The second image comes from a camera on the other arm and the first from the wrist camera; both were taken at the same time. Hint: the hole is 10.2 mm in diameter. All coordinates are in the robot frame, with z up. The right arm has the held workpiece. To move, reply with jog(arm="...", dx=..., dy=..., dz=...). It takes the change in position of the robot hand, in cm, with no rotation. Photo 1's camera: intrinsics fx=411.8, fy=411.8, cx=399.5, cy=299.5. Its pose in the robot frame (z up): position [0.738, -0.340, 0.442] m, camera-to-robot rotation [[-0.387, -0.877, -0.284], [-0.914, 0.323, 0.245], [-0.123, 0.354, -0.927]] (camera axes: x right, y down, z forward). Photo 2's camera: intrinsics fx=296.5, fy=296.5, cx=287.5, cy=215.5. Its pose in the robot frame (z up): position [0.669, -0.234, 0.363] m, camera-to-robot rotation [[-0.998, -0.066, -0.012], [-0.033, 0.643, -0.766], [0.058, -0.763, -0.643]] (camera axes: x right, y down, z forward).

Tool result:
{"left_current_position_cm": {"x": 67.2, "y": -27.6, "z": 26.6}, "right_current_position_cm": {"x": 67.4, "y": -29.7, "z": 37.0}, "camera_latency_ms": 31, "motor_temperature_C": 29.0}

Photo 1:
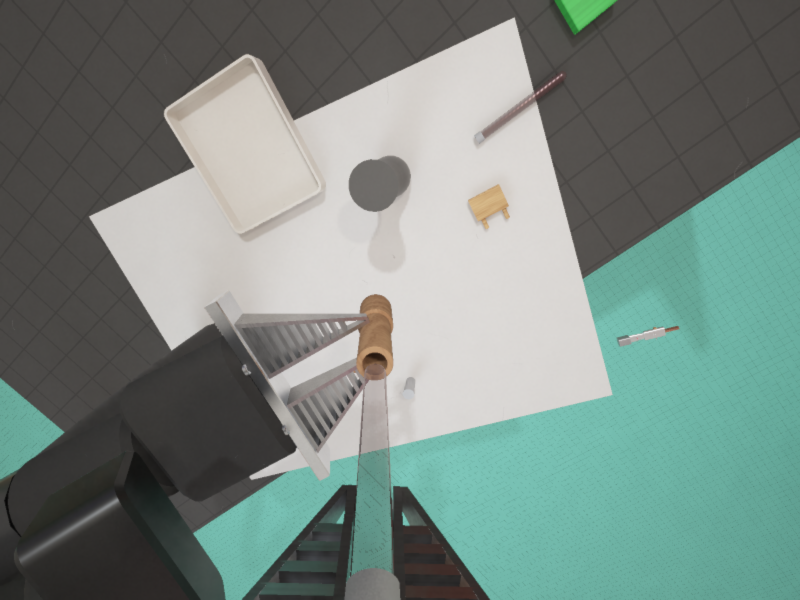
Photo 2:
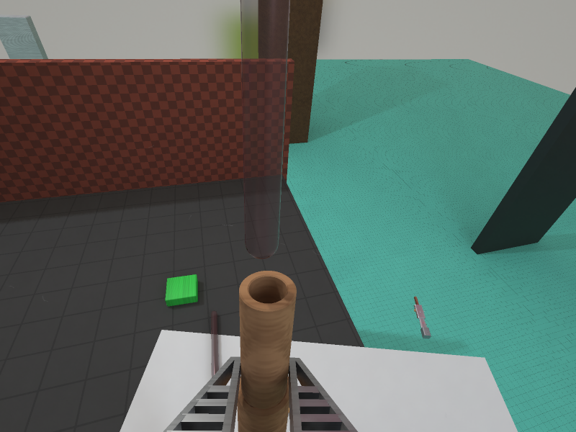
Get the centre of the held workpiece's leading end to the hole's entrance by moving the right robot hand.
jog(arm="right", dx=-0.2, dy=0.3, dz=-0.9)
